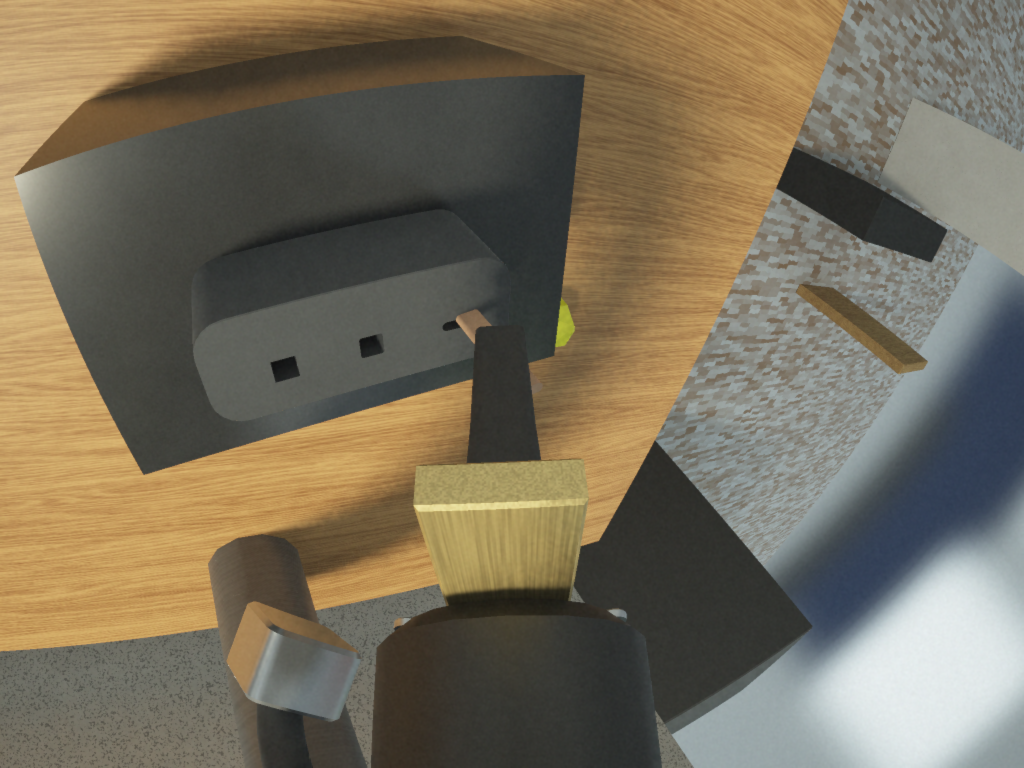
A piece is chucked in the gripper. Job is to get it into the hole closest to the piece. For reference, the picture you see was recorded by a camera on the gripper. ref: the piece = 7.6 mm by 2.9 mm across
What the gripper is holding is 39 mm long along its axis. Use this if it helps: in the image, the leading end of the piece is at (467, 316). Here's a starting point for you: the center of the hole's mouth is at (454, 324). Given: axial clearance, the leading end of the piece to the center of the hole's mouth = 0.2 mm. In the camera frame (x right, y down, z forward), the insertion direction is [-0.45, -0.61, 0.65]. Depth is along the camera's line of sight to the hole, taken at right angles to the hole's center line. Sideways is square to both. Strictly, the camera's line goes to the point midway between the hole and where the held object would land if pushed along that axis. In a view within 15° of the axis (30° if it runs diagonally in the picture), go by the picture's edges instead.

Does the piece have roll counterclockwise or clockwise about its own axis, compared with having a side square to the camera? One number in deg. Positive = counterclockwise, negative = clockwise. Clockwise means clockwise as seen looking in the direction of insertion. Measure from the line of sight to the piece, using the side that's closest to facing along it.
-25.5
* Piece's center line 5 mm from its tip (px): (474, 324)
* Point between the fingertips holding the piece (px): (500, 350)
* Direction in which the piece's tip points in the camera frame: [-0.45, -0.57, 0.69]
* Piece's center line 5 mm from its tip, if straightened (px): (474, 325)
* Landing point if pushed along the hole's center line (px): (467, 315)
